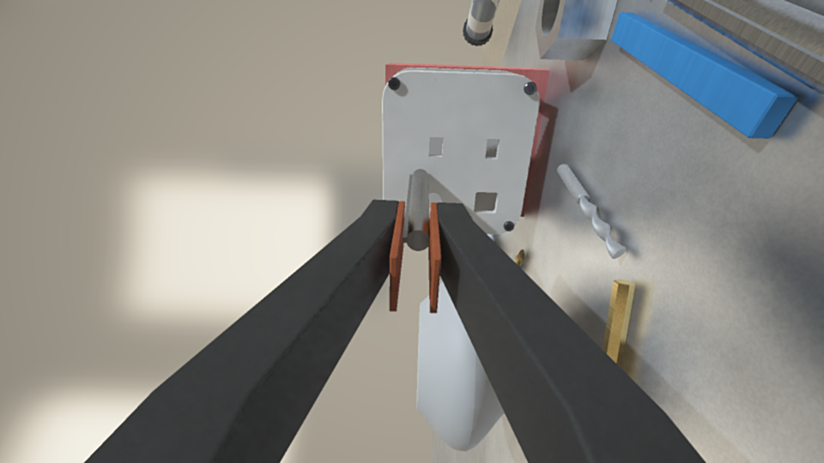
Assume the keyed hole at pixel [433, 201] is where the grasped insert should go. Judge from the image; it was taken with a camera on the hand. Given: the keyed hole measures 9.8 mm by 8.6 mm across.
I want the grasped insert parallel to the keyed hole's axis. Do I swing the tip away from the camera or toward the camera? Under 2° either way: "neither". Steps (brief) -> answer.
If it were straight, the grasped insert would be seen about 18° from end-on
It's seen about 18° from end-on
Its rear end leans 18 - 18 = 0°
So: neither
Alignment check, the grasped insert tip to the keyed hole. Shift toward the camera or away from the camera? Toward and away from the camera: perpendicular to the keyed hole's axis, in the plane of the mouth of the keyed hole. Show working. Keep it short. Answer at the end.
Tip at (420, 176), keyed hole at (433, 201)
Gap along the axis ≈ 1.2 mm
Pushed straight in, it lands at (420, 175)
Its miss has a component of 25.3 px toward the camera
Scale that way ≈ 1.92 px/mm
Offset = 25.3 / 1.92 = 13.2 mm
So: away
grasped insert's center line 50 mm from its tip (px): (418, 218)
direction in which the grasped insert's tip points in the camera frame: [0.02, -0.44, 0.90]
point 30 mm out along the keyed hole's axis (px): (434, 226)
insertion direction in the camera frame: [0.02, -0.44, 0.90]
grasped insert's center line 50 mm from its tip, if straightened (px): (418, 218)
